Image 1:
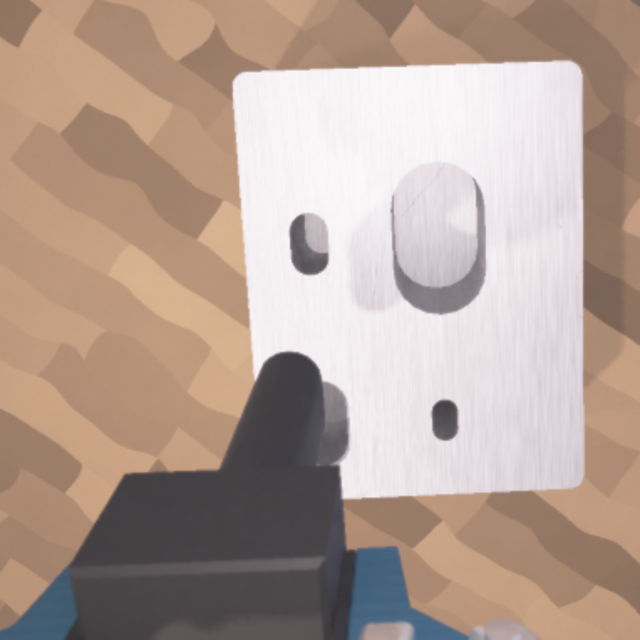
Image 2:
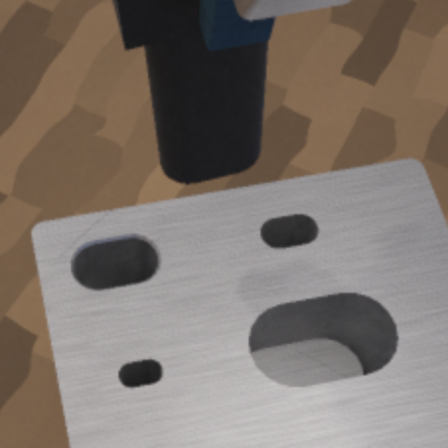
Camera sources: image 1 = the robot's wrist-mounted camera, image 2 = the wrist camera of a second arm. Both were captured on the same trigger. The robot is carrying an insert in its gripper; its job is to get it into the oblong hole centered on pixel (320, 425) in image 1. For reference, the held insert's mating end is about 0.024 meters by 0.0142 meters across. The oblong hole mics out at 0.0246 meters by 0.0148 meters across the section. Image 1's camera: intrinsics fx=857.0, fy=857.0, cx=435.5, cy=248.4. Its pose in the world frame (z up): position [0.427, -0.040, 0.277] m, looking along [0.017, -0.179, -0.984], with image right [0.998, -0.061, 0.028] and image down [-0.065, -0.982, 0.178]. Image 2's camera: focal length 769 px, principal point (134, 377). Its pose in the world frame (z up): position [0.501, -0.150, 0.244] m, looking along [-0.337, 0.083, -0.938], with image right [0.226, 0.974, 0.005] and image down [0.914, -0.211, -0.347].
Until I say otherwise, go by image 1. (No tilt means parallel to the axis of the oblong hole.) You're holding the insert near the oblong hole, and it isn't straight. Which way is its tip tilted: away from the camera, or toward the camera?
toward
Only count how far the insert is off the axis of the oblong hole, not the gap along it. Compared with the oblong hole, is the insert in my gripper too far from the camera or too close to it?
It's too close to the camera.
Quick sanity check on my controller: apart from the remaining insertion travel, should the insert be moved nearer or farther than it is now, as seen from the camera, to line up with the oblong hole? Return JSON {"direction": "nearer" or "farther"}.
{"direction": "farther"}
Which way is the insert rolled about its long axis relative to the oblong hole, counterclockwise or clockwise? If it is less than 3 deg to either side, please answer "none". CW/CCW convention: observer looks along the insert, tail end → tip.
none
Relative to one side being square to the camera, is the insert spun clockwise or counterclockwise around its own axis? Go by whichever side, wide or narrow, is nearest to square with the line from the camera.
counterclockwise
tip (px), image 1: (292, 400)
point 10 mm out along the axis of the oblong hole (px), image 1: (316, 439)
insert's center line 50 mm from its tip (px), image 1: (250, 536)
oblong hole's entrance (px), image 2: (116, 262)
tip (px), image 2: (210, 153)
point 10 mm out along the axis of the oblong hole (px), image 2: (115, 244)
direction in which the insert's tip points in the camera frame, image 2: [0.11, 0.33, 0.94]
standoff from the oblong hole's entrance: 43.2 mm
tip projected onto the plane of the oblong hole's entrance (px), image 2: (195, 246)
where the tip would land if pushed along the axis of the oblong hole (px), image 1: (313, 344)
